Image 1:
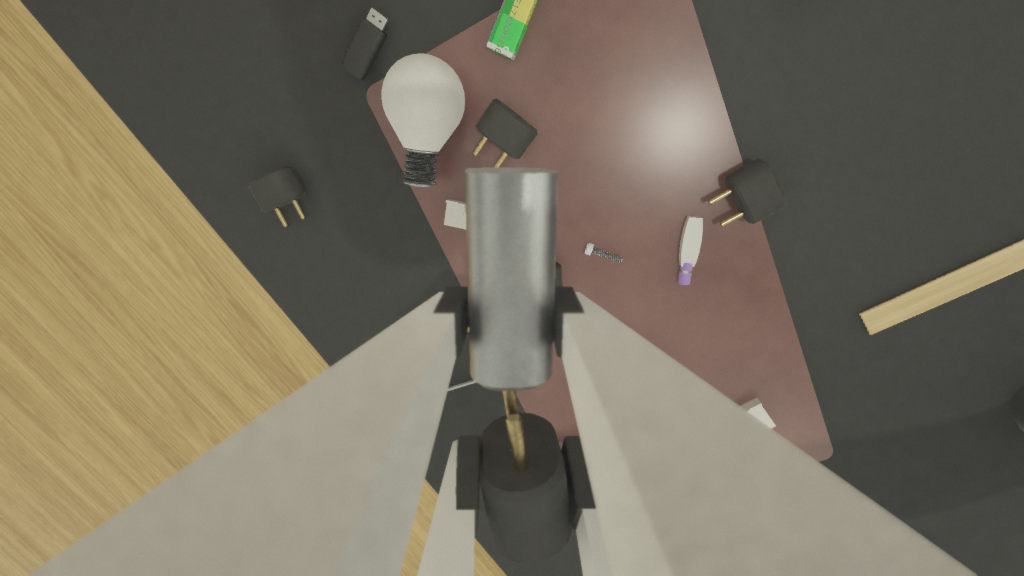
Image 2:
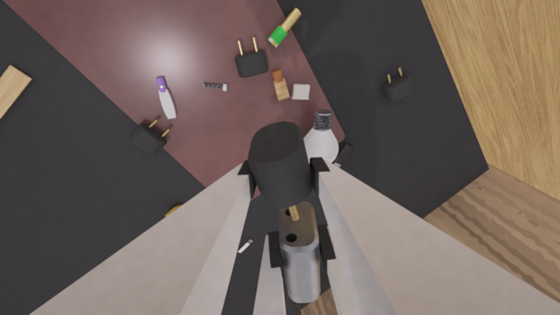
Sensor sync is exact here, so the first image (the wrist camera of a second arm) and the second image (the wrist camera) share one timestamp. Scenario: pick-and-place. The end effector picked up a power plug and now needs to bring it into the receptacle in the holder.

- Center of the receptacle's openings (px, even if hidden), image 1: (522, 362)
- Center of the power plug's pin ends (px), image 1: (510, 399)
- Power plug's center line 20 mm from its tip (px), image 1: (519, 454)
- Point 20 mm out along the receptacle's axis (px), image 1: (522, 422)
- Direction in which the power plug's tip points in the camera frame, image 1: [-0.14, -0.94, -0.31]
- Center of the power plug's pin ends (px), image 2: (294, 205)
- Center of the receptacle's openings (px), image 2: (290, 224)
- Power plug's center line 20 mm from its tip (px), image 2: (286, 177)
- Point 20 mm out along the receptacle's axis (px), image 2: (287, 198)
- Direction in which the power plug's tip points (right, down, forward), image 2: [0.25, 0.82, 0.52]
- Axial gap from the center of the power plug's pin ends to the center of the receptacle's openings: 12.9 mm
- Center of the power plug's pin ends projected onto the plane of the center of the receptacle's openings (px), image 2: (296, 221)
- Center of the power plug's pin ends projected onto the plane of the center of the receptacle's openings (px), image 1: (510, 360)
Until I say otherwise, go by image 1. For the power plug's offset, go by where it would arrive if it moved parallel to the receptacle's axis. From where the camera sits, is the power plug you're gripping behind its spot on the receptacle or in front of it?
Behind
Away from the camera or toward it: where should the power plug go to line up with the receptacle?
Toward it
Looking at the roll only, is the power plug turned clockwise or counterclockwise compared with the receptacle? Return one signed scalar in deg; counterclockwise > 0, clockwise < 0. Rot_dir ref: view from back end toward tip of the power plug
0
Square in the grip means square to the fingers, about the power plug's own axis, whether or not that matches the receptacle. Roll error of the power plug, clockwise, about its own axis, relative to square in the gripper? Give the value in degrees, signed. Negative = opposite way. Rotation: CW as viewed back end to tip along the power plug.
0
